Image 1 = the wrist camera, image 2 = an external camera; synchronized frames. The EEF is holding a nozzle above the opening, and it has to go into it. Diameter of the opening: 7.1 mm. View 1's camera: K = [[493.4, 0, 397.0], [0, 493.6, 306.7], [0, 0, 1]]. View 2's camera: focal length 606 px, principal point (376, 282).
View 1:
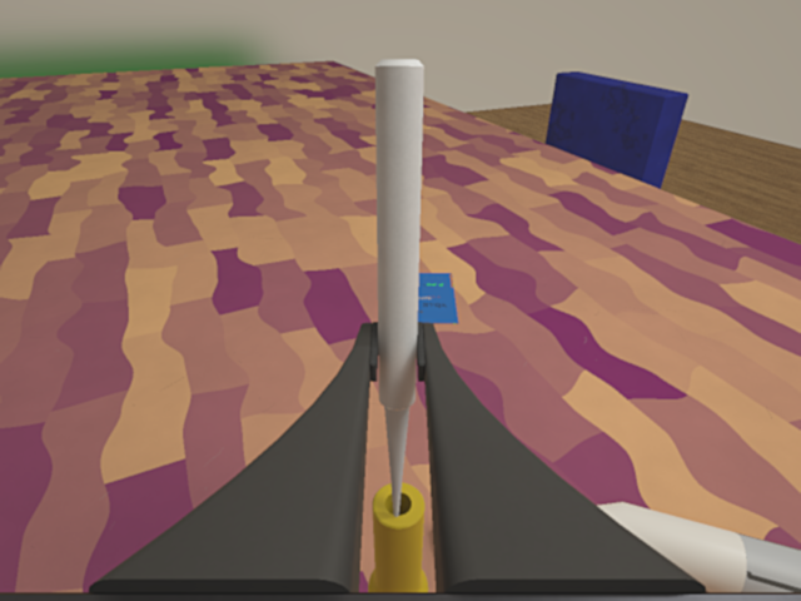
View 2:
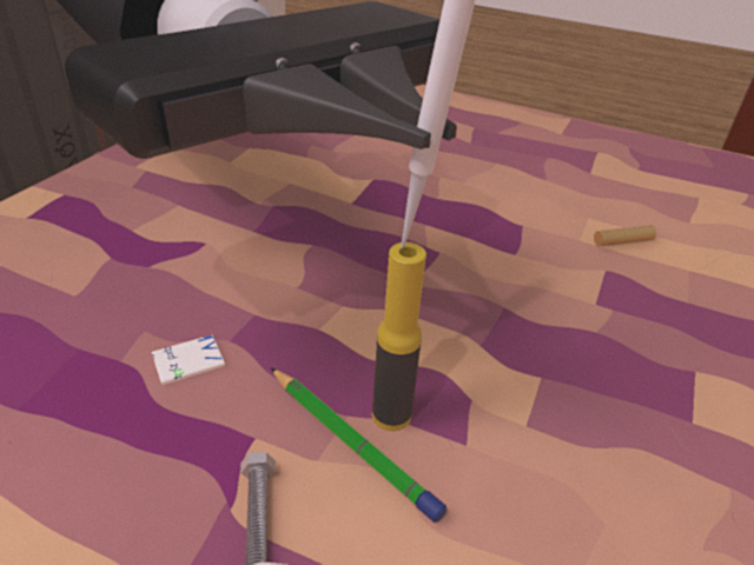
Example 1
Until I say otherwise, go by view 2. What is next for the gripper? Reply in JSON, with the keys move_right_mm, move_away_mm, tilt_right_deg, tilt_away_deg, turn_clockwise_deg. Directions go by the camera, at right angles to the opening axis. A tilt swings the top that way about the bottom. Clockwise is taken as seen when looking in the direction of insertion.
{"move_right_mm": 2.1, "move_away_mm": -2.9, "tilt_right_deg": -6, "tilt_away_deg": 6, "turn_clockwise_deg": 0}

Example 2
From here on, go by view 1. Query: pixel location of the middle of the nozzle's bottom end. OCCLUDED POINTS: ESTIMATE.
(396, 515)

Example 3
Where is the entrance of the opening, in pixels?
(398, 503)

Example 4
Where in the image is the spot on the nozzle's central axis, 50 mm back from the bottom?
(397, 345)

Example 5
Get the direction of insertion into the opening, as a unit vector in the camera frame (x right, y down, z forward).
[0.00, 0.84, 0.55]

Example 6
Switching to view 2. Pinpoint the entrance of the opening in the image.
(407, 252)

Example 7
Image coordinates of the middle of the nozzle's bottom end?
(402, 246)

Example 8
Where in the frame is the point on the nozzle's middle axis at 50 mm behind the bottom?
(429, 133)

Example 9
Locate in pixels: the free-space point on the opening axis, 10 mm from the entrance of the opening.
(410, 230)

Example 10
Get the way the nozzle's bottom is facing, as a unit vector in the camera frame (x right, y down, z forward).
[-0.14, 0.70, 0.70]

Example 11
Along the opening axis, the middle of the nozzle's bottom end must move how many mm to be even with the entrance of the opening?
0.2 mm

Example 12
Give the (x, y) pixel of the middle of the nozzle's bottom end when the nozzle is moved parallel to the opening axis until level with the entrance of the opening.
(402, 247)

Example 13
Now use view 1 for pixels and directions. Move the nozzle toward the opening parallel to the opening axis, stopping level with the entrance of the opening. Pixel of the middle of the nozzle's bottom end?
(396, 515)
